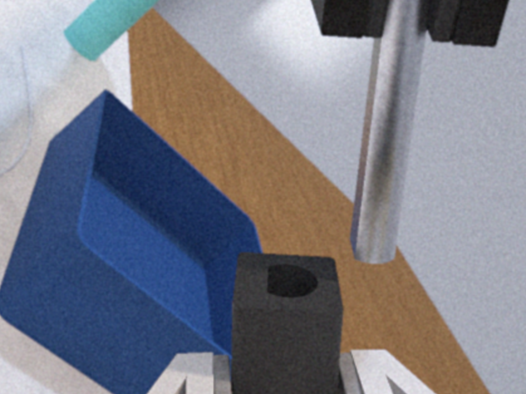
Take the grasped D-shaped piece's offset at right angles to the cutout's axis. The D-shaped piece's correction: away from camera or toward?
Toward the camera.

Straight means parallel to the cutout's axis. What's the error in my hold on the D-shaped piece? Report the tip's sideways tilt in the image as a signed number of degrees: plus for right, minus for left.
-2°

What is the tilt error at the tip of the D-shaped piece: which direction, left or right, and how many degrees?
Left, 2°

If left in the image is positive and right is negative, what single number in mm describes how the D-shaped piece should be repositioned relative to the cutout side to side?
+10.3 mm

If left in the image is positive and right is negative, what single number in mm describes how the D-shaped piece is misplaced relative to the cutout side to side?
-10.3 mm

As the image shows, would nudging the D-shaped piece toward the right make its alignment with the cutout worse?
Yes
